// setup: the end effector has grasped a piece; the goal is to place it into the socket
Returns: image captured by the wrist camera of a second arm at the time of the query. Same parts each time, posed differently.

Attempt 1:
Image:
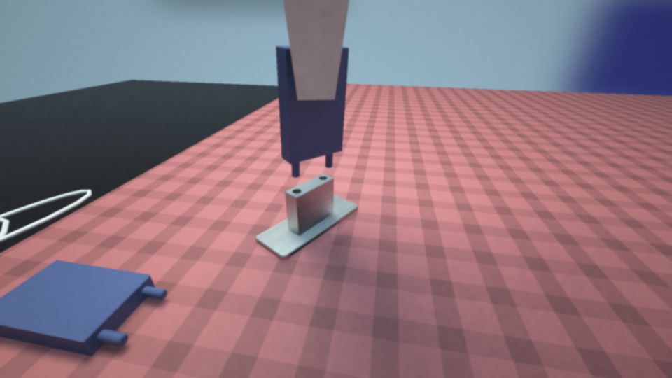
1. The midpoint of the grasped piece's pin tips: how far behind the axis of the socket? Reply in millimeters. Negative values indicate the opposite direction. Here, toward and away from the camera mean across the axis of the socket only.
-3.6
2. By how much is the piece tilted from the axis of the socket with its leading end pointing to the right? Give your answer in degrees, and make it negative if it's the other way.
-2
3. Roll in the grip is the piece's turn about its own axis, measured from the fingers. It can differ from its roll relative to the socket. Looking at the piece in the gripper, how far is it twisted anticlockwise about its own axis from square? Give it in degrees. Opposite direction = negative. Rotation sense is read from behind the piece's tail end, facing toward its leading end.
+29
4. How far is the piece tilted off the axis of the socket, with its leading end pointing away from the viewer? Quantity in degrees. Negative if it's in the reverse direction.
+2
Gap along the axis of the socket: 10.4 mm

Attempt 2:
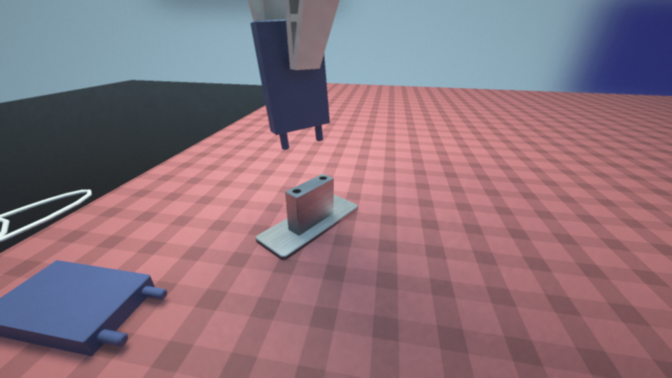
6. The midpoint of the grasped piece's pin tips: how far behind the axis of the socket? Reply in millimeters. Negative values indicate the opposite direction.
+11.1
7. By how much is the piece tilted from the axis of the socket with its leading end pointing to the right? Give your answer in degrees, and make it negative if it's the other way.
+5
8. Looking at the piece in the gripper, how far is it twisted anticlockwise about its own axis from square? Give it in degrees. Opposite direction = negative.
-19
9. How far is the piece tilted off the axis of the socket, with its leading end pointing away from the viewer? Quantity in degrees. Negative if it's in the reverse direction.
-1
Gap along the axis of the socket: 21.7 mm

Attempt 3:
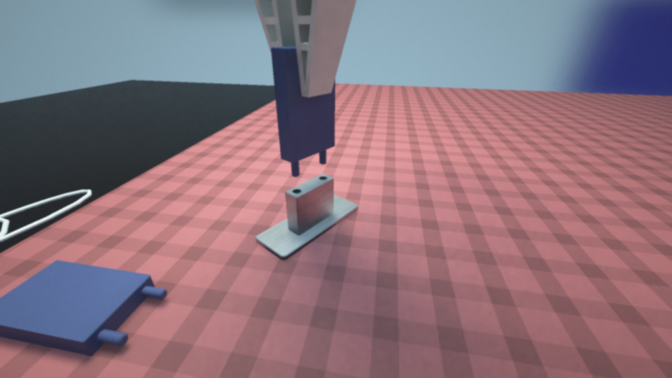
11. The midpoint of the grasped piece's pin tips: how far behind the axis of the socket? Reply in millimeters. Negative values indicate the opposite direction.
0.0
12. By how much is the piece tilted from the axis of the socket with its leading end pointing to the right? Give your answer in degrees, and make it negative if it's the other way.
0
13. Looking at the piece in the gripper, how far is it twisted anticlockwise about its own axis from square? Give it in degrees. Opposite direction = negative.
0
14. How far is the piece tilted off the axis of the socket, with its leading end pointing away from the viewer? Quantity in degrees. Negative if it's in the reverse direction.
0
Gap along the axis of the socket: 10.1 mm

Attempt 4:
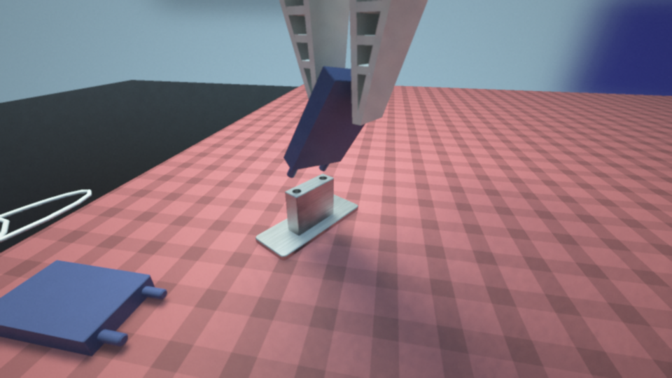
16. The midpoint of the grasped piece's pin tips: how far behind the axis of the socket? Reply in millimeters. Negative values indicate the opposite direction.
-2.9
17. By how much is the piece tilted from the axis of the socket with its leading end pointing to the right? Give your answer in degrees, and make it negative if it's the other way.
-22
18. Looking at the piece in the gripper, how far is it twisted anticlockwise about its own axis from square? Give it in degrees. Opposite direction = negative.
-10
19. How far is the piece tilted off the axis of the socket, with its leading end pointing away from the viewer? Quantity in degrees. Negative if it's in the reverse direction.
+22
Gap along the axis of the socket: 9.7 mm

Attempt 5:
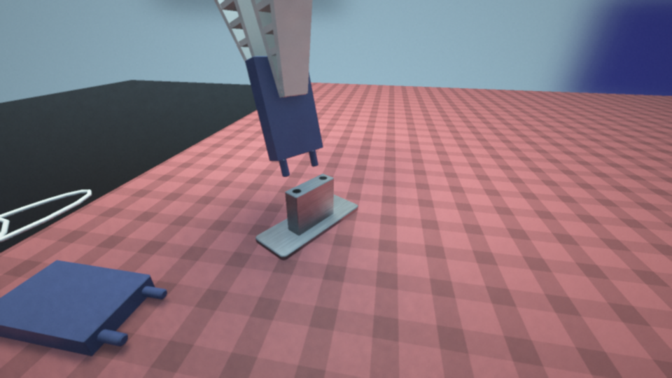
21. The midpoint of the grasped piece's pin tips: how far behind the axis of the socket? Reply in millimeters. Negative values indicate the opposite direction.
+6.0
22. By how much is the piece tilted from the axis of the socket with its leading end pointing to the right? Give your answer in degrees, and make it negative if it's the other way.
+9
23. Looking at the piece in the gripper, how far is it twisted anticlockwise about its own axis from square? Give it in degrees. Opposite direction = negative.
-4
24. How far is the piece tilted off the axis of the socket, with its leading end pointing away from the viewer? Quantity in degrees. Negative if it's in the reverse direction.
-14
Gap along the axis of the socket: 6.4 mm

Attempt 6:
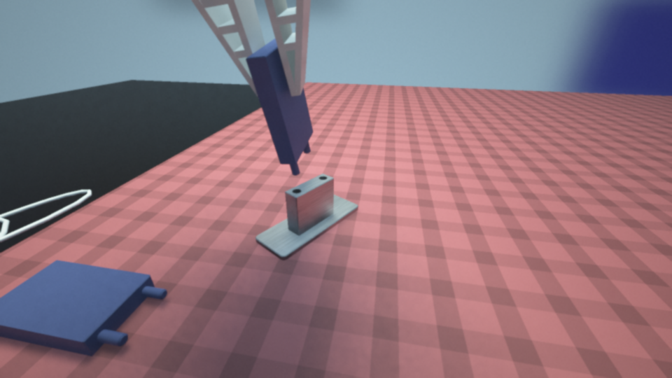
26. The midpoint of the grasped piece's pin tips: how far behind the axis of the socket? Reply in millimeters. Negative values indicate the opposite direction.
+5.3
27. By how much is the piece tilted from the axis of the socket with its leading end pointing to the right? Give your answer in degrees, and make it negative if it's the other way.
+10
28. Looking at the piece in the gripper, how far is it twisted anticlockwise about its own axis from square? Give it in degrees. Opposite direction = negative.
-9
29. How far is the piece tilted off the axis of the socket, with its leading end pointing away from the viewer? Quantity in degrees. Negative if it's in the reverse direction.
+9
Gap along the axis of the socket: 12.3 mm
